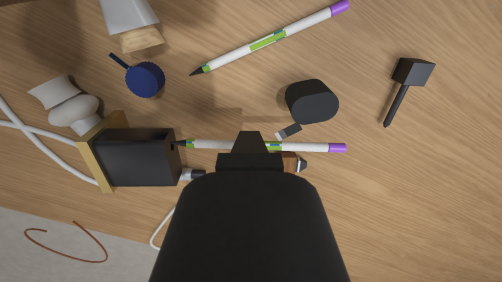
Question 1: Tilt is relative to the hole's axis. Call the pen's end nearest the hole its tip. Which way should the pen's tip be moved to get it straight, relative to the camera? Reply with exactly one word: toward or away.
toward
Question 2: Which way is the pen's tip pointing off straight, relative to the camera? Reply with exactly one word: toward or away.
away
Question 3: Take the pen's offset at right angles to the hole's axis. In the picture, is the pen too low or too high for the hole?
It's too high in the picture.
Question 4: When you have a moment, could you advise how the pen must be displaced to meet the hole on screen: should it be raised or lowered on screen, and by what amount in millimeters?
Lowered, 2.7 mm
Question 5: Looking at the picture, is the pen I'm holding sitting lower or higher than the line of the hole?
higher
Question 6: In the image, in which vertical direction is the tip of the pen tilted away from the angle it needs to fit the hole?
Up
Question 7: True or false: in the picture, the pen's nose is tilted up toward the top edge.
True
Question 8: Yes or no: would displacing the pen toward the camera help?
No
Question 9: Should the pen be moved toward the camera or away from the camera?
away from the camera
